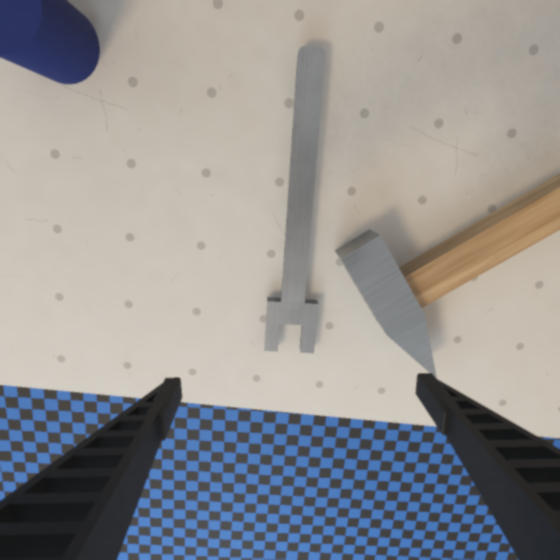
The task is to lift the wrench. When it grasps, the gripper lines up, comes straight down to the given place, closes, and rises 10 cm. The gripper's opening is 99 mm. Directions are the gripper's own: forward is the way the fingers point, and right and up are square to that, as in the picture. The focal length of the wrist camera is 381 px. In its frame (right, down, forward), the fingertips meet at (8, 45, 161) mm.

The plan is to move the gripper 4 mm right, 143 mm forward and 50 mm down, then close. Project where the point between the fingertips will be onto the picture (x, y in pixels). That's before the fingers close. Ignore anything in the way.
(292, 347)

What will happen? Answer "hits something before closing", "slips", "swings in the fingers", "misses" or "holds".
swings in the fingers

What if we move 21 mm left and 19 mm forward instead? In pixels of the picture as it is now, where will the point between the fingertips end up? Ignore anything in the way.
(252, 365)

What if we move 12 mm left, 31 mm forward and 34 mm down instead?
(272, 411)

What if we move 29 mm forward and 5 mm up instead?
(295, 344)
